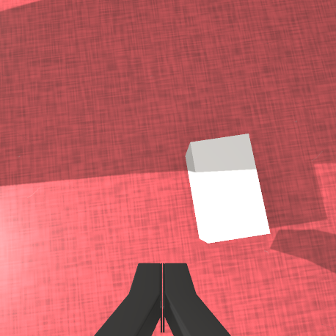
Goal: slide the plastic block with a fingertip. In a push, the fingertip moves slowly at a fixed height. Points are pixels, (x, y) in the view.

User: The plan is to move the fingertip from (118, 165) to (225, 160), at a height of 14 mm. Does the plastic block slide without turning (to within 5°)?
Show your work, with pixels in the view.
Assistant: In the view, it goes mostly right.
The center of mass is at (222, 189).
The push's line passes above the center of mass.
Pushing right, above the center of mass, turns it clockwise.
Answer: No.
